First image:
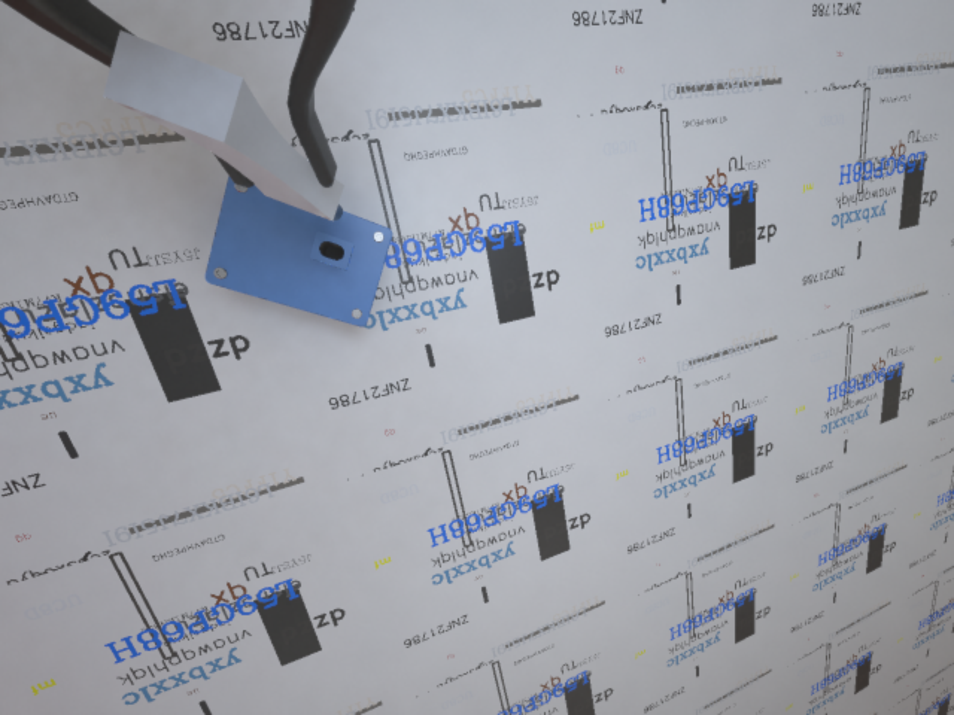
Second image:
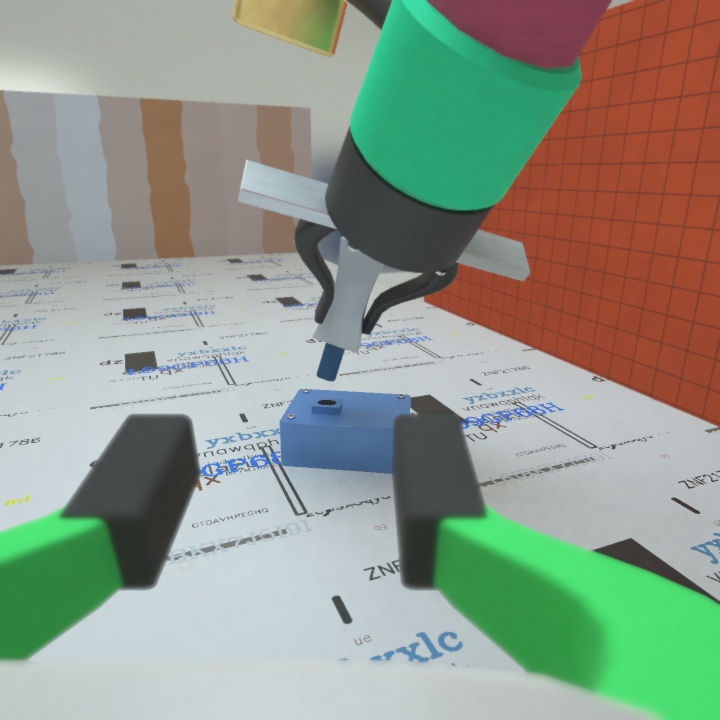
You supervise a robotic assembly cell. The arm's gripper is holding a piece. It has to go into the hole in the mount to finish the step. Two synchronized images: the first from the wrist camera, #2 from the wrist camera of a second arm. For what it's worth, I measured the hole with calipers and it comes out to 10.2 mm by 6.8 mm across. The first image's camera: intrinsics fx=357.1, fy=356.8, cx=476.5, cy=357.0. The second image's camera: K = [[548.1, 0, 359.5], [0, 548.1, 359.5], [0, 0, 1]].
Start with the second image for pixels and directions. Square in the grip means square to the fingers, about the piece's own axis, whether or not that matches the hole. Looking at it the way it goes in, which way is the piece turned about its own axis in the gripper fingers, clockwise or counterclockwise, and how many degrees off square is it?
20° clockwise

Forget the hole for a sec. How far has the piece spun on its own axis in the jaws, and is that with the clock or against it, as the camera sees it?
20 degrees with the clock

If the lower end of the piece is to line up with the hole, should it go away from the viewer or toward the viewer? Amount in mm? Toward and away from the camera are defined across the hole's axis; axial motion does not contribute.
13 mm away

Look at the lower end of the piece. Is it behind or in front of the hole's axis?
in front

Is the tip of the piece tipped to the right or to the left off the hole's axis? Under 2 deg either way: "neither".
left

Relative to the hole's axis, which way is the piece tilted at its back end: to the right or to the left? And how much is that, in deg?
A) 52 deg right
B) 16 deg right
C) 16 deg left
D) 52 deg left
B

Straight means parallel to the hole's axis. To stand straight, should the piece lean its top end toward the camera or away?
away

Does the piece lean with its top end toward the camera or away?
toward

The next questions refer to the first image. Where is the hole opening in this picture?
(331, 250)

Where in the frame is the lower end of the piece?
(330, 210)

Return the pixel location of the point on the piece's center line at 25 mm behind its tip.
(296, 183)

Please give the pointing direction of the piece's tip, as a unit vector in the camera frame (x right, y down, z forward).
[0.00, -0.09, 1.00]

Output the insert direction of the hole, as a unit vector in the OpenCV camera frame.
[-0.27, -0.19, 0.94]

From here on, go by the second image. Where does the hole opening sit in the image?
(327, 402)

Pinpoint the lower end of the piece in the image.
(325, 377)

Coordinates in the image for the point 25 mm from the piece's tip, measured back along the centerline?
(339, 331)

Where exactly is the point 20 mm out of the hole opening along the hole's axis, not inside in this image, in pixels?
(326, 367)

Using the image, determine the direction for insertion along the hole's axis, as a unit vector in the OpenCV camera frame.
[-0.01, 0.95, 0.32]

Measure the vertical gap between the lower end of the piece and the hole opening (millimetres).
19

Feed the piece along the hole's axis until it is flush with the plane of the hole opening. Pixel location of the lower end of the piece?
(326, 412)

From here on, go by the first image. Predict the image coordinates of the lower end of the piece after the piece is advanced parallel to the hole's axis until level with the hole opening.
(335, 219)

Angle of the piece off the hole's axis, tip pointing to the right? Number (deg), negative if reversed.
15

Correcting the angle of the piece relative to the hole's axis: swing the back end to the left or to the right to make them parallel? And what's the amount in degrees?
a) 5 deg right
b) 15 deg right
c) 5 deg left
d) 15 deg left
b
